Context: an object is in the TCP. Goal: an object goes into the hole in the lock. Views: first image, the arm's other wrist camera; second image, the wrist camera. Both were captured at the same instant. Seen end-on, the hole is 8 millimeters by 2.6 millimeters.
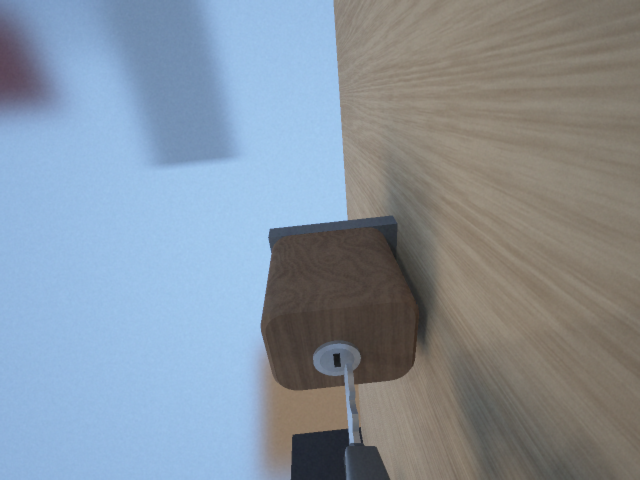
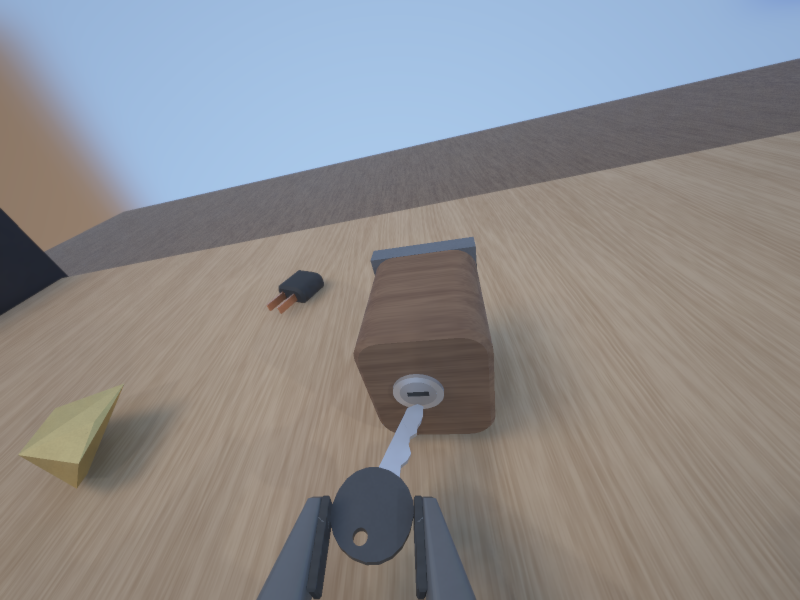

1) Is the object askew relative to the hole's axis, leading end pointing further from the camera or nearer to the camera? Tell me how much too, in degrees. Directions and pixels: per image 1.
nearer, 19 degrees
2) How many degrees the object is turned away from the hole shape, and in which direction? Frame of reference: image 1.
12° clockwise
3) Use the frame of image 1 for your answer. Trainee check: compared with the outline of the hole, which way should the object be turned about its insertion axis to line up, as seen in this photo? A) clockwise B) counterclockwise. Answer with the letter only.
B
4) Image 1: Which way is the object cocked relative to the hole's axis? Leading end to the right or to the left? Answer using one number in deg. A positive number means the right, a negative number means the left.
3
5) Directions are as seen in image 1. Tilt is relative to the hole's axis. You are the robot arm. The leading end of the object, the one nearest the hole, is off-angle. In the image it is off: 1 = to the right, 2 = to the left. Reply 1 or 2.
1
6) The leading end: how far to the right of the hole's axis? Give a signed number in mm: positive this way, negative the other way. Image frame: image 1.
4.0
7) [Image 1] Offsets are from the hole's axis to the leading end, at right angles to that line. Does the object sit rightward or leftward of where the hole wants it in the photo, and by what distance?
Rightward, 4.0 mm
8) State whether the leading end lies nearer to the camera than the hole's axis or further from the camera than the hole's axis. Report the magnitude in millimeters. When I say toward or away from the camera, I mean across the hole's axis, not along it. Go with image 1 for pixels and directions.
nearer, 0.1 mm
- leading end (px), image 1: (348, 364)
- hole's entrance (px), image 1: (337, 360)
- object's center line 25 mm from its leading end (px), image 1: (355, 441)
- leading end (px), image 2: (420, 406)
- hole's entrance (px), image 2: (418, 394)
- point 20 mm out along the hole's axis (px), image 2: (415, 447)
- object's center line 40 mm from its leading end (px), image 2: (367, 524)
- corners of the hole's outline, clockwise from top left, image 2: (406, 392), (428, 391), (429, 395), (408, 396)
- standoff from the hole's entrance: 2.6 mm
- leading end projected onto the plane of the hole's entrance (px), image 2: (420, 400)
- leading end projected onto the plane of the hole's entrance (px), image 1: (347, 358)
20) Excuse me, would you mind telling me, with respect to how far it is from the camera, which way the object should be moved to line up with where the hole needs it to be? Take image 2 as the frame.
Nearer the camera
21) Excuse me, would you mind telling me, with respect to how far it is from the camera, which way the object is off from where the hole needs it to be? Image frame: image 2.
Too far from the camera
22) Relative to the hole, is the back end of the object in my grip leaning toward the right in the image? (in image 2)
No
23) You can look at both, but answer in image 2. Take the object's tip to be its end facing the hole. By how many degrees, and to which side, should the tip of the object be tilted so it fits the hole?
19° to the left
